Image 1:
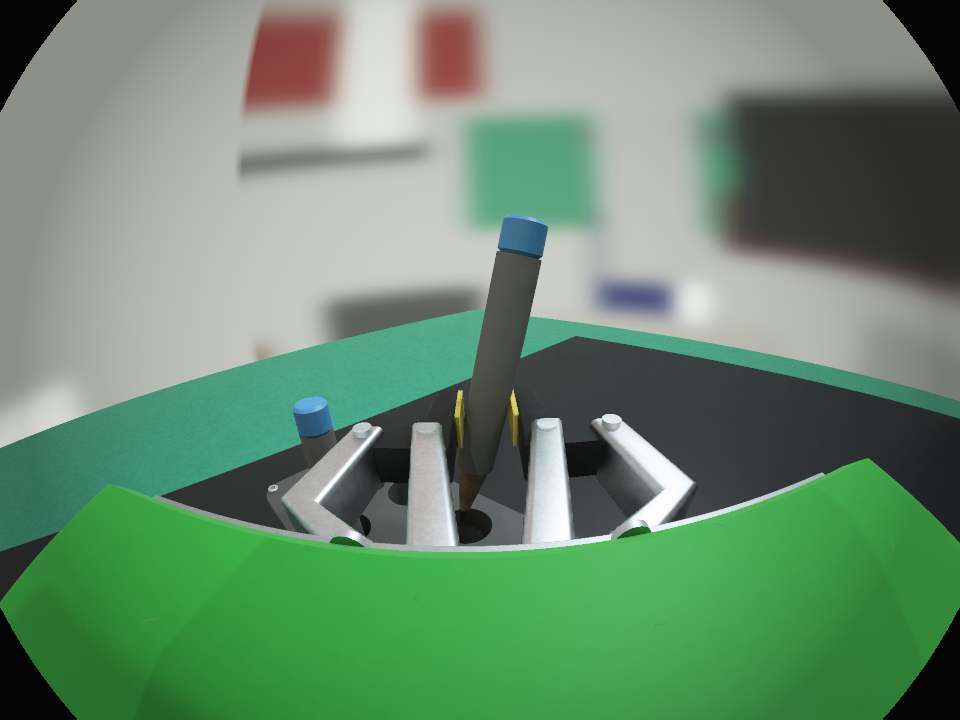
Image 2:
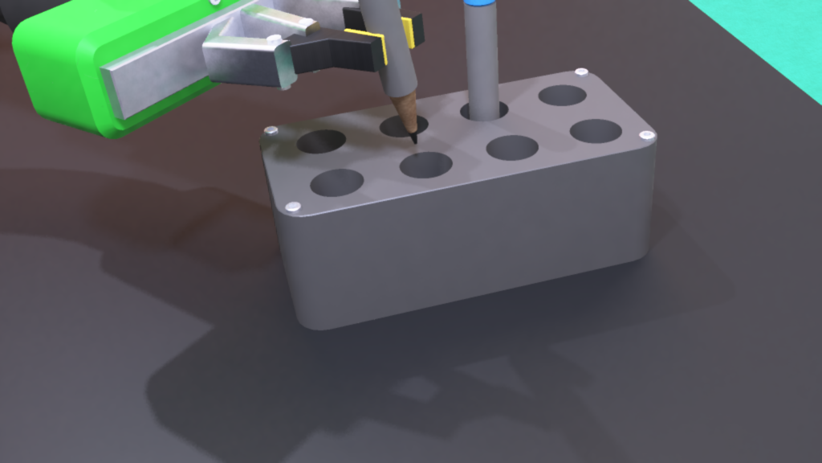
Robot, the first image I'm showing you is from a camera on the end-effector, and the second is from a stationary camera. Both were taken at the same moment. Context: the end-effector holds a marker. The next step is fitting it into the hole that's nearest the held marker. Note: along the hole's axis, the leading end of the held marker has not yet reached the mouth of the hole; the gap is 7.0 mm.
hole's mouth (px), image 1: (466, 525)
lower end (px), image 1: (461, 520)
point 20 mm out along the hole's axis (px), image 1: (462, 484)
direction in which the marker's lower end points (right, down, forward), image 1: [-0.19, 0.94, 0.29]
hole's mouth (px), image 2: (426, 164)
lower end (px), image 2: (415, 143)
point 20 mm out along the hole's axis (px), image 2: (421, 114)
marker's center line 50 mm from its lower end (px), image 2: (384, 24)
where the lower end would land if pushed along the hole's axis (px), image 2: (417, 160)
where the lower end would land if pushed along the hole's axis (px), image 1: (463, 534)
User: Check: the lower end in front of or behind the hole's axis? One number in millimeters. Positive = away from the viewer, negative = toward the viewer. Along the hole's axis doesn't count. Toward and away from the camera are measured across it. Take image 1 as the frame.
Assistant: -4.5
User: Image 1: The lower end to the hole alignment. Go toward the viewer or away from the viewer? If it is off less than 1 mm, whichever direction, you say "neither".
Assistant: away
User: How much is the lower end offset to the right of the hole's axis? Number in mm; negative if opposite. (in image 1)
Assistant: -1.6
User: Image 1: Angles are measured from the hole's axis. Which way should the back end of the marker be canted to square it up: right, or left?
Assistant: It should be canted left.
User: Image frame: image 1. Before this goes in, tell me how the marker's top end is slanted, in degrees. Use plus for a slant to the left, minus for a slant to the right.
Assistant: -13°
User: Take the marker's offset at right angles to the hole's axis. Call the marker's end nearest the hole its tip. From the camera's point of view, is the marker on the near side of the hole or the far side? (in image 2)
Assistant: The far side.
